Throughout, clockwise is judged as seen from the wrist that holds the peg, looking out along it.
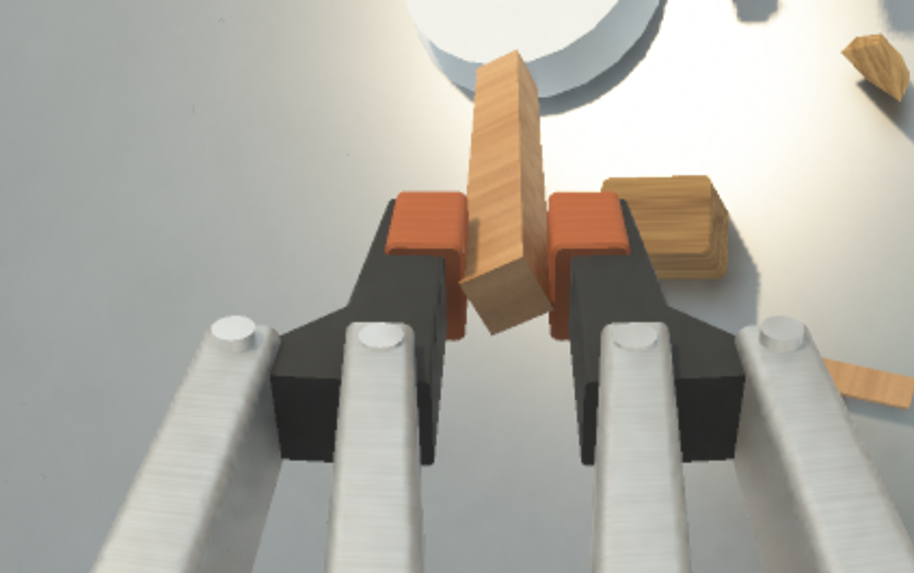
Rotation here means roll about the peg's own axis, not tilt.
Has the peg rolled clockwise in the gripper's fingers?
no
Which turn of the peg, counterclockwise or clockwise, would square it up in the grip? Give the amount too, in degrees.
clockwise, 27 degrees
